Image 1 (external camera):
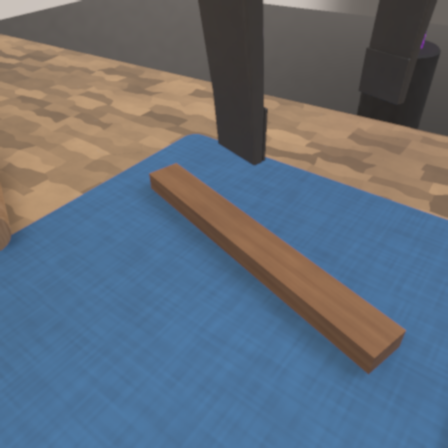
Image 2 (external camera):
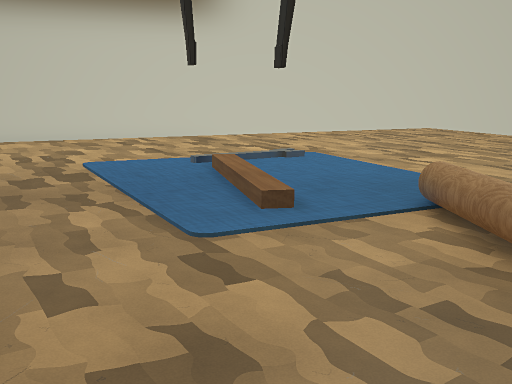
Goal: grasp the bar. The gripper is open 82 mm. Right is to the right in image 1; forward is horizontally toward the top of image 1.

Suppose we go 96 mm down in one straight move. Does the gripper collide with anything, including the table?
No
